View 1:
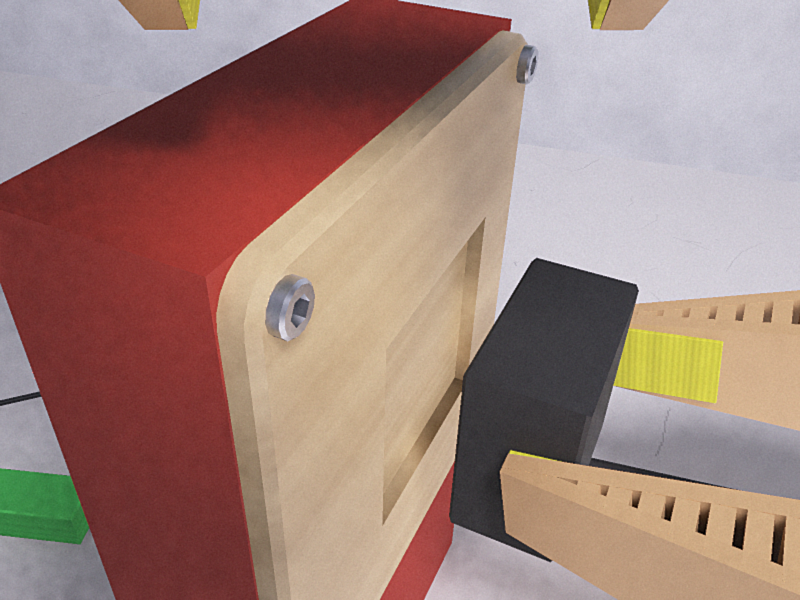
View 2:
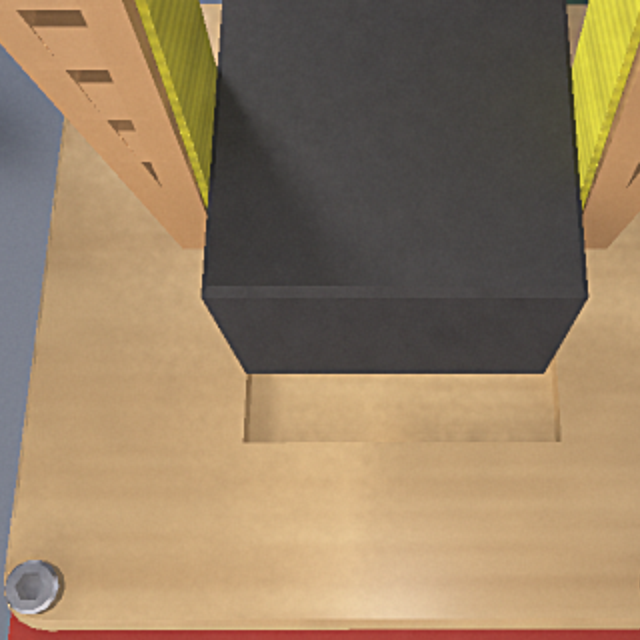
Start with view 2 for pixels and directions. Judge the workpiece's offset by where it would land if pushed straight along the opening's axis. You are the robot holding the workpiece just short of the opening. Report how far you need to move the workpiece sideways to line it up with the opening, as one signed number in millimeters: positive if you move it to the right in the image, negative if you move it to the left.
+1.0 mm

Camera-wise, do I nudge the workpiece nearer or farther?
nearer

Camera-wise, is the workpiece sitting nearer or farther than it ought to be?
farther
